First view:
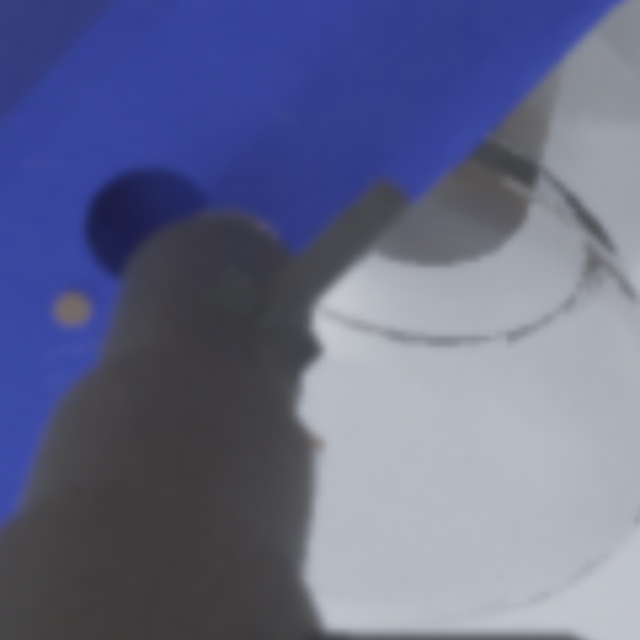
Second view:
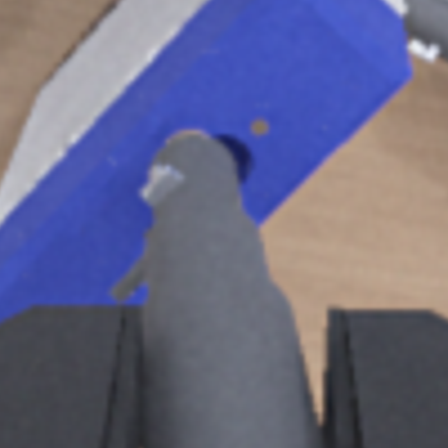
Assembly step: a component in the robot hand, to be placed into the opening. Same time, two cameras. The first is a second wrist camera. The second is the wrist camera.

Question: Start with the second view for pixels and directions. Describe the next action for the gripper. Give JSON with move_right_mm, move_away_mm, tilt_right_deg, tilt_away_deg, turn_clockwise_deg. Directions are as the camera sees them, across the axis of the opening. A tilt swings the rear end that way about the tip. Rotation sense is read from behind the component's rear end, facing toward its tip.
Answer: {"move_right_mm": 4.3, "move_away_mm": 1.1, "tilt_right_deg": -7, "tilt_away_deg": -3, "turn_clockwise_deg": 0}

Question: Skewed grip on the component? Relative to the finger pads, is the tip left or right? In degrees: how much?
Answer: left, 5.4°
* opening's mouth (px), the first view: (149, 227)
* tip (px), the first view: (226, 263)
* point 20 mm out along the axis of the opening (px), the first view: (152, 408)
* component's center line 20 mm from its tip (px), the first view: (188, 424)
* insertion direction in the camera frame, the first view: [-0.03, -0.46, 0.89]
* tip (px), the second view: (189, 153)
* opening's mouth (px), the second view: (223, 162)
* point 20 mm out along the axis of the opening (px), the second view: (216, 228)
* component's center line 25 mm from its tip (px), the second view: (203, 251)
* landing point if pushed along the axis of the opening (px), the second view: (190, 149)
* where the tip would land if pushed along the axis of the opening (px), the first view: (225, 252)

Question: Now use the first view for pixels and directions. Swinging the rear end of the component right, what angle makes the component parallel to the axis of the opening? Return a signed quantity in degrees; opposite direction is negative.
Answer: 6.7
